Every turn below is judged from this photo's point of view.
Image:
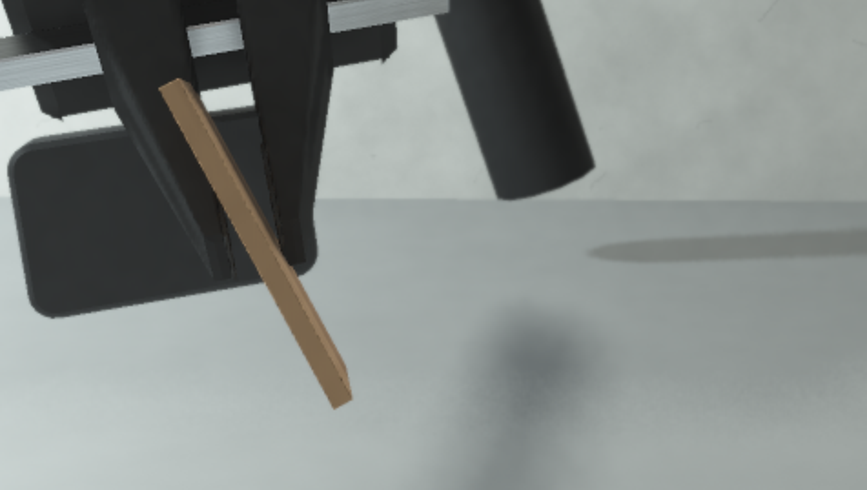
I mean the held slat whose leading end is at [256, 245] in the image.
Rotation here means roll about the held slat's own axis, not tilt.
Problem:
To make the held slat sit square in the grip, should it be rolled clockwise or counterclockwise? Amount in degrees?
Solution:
Clockwise, 17°
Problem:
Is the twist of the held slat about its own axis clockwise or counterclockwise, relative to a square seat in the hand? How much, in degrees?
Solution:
Counterclockwise, 17°
